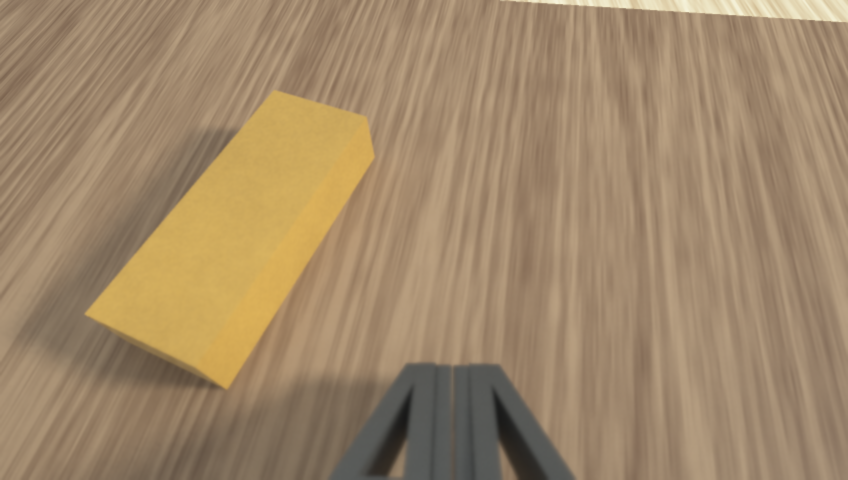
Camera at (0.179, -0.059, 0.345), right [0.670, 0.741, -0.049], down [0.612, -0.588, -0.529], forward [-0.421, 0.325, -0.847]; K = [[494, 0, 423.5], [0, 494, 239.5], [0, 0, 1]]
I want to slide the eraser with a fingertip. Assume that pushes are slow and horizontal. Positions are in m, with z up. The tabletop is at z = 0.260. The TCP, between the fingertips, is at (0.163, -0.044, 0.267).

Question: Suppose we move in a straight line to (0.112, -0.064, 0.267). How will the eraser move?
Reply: It slides, and turns clockwise by about 40° (seen from above).

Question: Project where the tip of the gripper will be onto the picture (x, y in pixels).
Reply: (182, 256)
